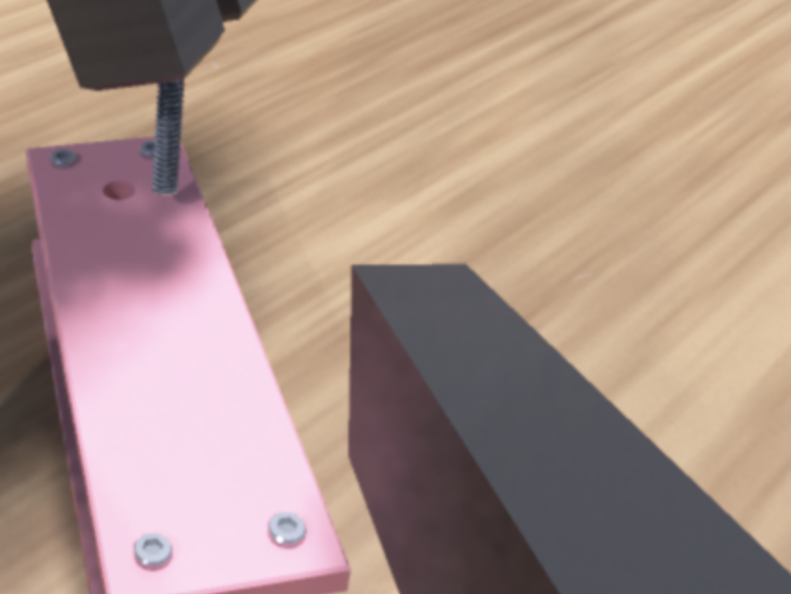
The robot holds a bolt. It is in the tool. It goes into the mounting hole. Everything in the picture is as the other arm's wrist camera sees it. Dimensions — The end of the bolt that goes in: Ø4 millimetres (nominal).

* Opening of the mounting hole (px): (119, 190)
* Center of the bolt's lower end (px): (164, 190)
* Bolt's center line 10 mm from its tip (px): (168, 130)
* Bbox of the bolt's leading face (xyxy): [152, 183, 177, 196]
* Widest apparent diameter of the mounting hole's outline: 33 px
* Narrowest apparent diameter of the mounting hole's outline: 19 px
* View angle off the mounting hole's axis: 55 degrees
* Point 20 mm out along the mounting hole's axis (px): (118, 78)
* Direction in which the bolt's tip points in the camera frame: [-0.05, 0.87, 0.49]

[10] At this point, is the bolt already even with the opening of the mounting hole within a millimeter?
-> No
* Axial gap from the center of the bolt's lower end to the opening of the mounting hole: 4.0 mm
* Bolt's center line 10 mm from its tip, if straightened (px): (165, 133)
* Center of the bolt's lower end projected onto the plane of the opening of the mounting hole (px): (164, 211)

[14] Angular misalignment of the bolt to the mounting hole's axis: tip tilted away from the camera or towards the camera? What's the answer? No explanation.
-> Towards

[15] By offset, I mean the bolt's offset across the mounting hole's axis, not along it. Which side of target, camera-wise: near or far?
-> Near.
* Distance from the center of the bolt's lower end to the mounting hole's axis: 8.9 mm
